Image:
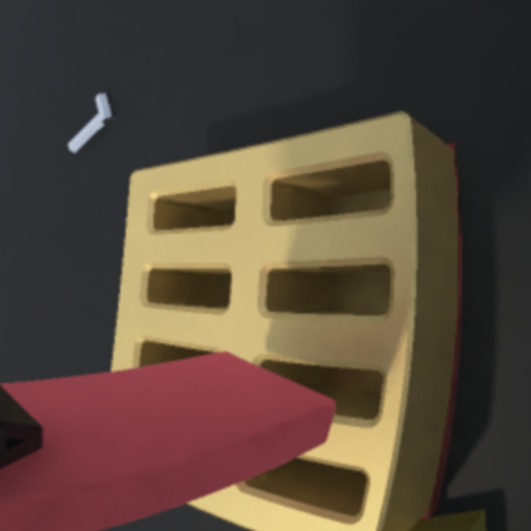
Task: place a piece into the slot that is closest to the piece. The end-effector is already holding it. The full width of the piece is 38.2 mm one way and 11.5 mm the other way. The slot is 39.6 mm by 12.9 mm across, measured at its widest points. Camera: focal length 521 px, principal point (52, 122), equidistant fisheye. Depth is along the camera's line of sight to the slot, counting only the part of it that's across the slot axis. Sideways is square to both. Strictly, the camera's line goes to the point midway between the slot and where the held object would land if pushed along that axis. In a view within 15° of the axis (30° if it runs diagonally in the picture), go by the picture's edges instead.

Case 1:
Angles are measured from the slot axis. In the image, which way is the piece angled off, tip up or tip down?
Tip up
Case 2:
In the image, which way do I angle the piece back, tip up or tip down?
Tip down
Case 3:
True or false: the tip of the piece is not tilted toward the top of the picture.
False
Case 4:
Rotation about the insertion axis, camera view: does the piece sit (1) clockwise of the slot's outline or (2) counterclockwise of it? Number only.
1
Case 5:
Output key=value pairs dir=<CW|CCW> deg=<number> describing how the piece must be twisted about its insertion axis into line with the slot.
dir=CCW deg=12
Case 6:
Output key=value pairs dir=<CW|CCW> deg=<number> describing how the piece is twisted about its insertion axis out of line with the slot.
dir=CW deg=12
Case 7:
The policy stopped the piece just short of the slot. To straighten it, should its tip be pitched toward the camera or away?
Its tip should be pitched away from the camera.
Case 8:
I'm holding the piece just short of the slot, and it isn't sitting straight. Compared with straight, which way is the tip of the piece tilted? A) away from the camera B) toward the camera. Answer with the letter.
B
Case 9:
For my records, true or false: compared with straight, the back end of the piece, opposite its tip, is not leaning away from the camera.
False
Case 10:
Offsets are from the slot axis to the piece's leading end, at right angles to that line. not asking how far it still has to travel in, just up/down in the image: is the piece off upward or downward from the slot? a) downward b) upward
b
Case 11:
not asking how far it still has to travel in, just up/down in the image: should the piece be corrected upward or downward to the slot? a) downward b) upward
a
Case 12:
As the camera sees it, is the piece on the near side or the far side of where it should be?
the far side
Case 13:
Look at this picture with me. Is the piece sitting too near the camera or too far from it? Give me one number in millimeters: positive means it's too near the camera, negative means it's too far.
-1.1 mm
